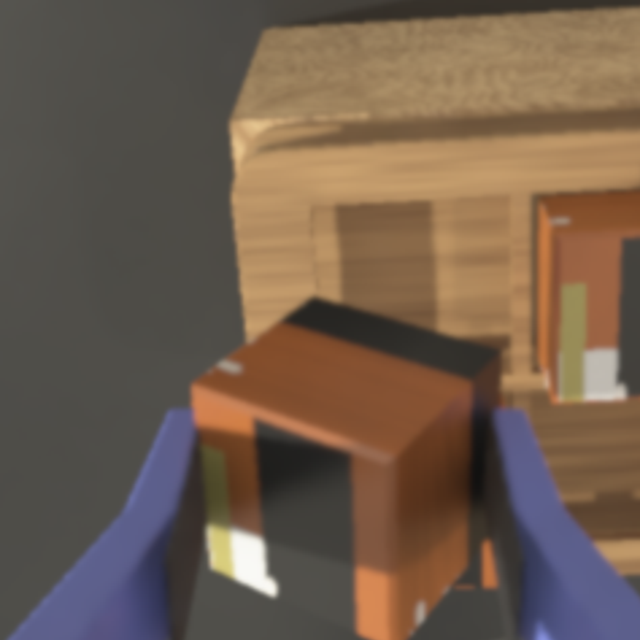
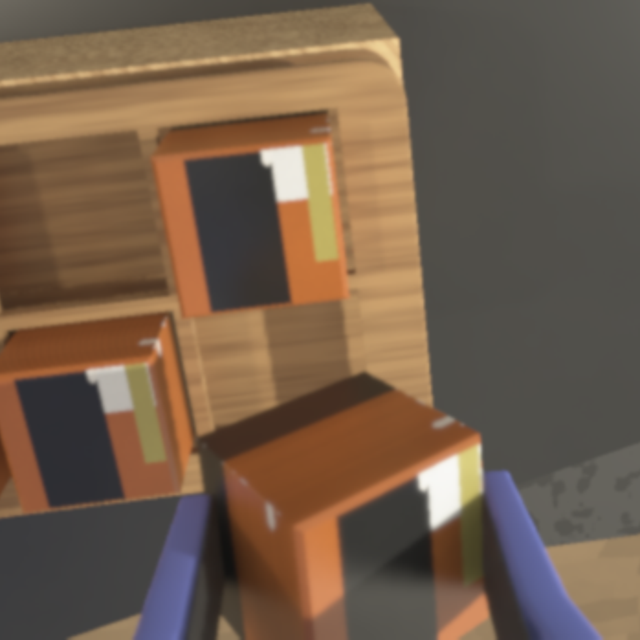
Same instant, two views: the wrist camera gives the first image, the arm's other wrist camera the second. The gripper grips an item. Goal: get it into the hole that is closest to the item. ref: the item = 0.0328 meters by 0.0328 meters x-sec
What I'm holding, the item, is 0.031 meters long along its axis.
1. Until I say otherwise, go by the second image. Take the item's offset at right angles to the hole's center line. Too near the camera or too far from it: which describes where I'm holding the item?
Too near the camera.
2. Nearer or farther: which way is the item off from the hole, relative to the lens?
Nearer
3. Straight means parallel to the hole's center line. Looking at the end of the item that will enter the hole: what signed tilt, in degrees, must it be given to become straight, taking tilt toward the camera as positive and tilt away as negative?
10°
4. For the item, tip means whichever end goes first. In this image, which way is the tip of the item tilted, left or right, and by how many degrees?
Left, 32 degrees
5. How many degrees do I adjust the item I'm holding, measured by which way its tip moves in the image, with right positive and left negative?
32°
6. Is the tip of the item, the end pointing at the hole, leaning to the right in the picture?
No
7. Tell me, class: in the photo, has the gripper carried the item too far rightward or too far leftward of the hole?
It has carried it too far rightward.
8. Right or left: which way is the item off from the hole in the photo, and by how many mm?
Right, 2.6 mm
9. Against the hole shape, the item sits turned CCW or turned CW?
CW
